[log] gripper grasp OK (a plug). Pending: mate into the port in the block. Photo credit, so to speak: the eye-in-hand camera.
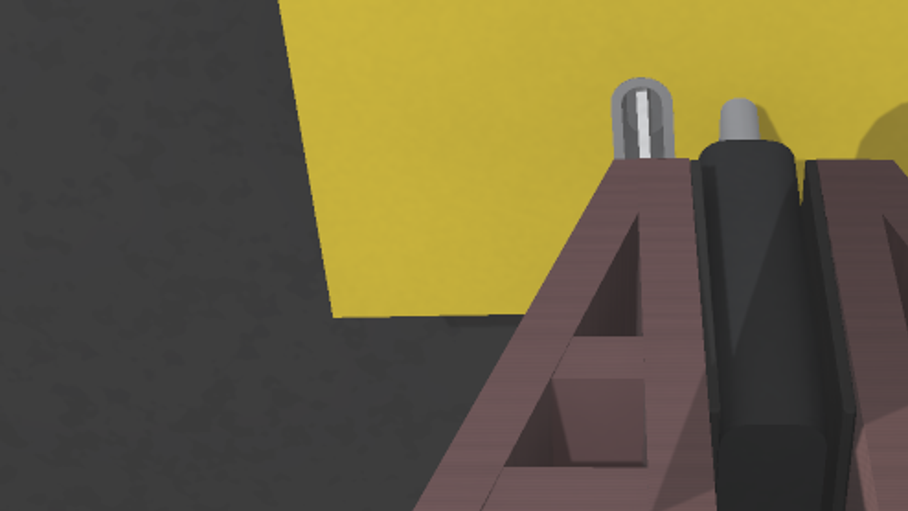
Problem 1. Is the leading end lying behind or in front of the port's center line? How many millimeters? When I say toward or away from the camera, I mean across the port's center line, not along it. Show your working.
Leading end at (736, 144), port at (643, 138)
Gap along the axis ≈ 1.7 mm
Pushed straight in, it lands at (736, 130)
Its miss has a component of 6.2 px toward the viewer
Scale that way ≈ 11.88 px/mm
Offset = 6.2 / 11.88 = 0.5 mm
Final answer: In front, 0.5 mm

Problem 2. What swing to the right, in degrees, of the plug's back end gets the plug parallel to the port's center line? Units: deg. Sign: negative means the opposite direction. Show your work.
Leading end at (736, 144)
30 mm back along its center line: (766, 470)
If it were straight, that would be at (752, 447)
The difference has a component of 14.4 px to the right
At about 18.08 px/mm, that's 14.4 / 18.08 = 0.8 mm
Its back end leans asin(0.8 / 30) = 2° that way, so its leading end points to the left
Final answer: -2

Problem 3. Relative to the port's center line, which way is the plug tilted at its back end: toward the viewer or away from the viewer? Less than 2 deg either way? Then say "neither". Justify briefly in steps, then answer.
Leading end at (736, 144)
30 mm back along its center line: (766, 470)
If it were straight, that would be at (752, 447)
The difference has a component of 23.6 px away from the viewer
At about 13.22 px/mm, that's 23.6 / 13.22 = 1.8 mm
Its back end leans asin(1.8 / 30) = 3° that way, so its leading end points toward the viewer
Final answer: Away

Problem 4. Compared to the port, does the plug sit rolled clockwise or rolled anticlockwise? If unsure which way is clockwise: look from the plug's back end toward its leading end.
Clockwise

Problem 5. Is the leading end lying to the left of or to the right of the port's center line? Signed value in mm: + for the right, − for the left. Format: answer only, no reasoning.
6.4

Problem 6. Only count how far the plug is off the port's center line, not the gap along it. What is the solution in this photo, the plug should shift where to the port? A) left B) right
A

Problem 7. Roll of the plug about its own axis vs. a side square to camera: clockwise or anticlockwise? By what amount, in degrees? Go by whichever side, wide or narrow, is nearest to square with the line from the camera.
Clockwise, 7 deg

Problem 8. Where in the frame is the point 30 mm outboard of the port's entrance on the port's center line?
(636, 433)

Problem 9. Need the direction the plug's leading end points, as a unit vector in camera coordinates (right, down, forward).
[0.04, -0.59, 0.80]
